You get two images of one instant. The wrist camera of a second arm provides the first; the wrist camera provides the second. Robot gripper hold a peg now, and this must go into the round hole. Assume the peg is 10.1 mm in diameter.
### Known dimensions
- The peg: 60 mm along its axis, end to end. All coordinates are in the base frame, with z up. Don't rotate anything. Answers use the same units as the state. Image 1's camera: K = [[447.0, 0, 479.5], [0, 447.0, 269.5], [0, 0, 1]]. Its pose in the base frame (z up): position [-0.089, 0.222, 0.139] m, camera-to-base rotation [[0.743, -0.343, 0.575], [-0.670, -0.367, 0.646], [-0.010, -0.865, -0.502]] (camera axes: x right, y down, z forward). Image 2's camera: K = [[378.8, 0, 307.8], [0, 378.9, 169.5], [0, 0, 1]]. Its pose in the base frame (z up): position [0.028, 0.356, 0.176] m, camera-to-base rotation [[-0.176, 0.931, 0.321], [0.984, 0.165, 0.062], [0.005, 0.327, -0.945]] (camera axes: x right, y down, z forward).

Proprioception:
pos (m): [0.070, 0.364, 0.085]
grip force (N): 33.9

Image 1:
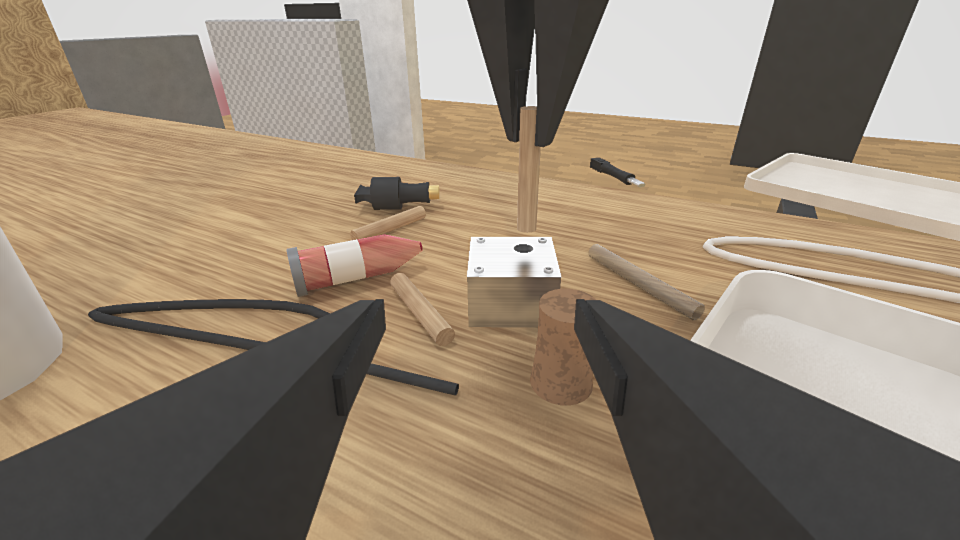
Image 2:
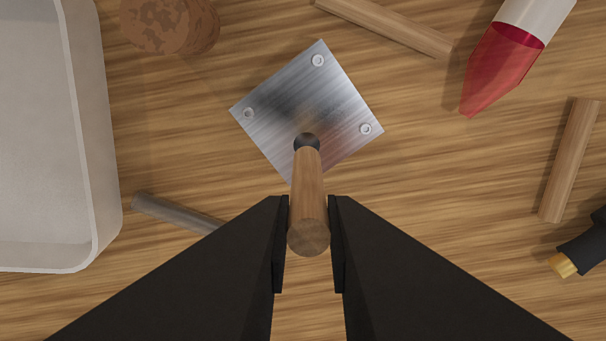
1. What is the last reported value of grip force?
33.9 N

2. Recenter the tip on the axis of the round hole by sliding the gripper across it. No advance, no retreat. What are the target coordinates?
[0.068, 0.364, 0.085]

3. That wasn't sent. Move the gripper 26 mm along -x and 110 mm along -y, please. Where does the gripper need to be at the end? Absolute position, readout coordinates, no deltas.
[0.044, 0.254, 0.085]
